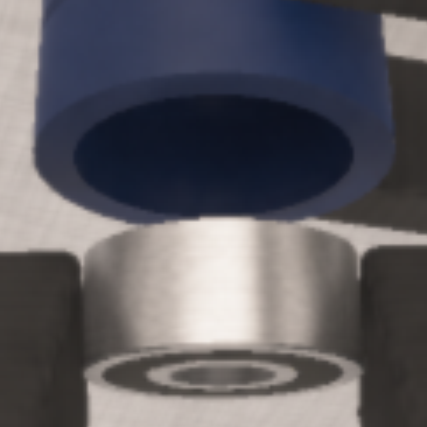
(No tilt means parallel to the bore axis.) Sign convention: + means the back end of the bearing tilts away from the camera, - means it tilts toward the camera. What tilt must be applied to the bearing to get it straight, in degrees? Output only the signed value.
-5
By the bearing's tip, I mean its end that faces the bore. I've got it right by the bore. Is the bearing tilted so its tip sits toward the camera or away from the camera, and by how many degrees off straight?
Tip toward the camera, 5°
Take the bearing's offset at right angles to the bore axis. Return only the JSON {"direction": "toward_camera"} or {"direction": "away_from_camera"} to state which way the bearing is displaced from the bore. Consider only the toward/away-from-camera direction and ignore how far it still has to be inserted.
{"direction": "away_from_camera"}
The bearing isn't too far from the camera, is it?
Yes, it is.
